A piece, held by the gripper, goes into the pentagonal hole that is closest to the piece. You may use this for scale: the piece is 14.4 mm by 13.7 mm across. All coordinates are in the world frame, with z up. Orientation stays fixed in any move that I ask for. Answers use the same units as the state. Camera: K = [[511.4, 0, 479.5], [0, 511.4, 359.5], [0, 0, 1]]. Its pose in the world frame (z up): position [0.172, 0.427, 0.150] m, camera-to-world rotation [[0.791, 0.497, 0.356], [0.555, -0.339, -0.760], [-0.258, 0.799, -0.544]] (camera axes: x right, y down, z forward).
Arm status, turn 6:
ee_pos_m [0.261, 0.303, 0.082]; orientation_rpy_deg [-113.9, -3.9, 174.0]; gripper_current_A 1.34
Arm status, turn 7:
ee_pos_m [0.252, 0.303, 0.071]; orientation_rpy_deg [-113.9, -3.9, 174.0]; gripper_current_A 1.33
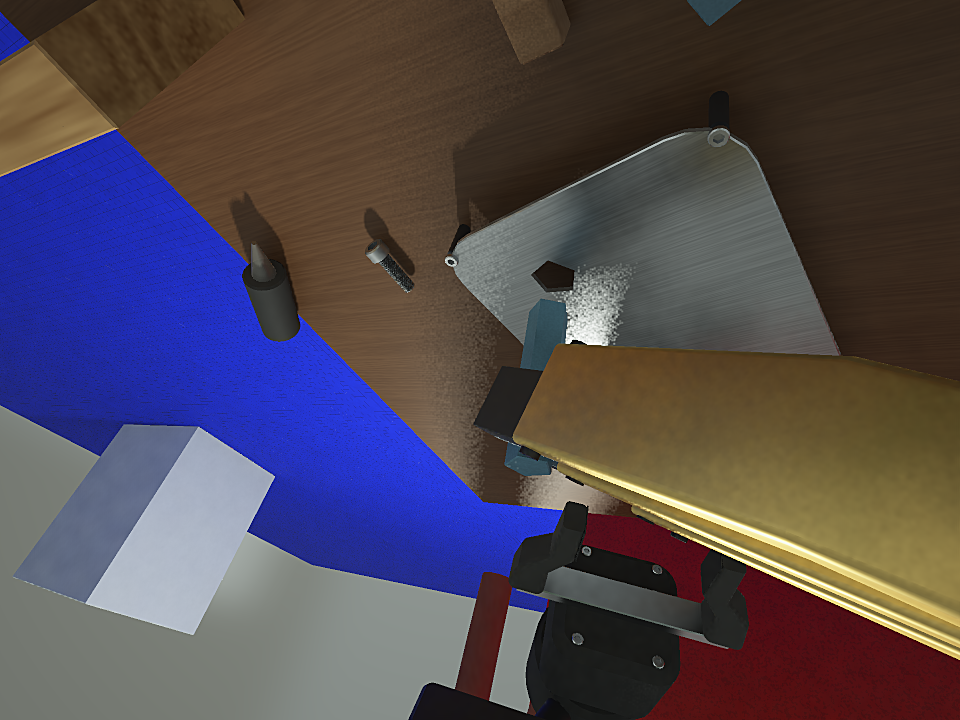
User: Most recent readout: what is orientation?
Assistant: [-113.9, -3.9, 174.0]
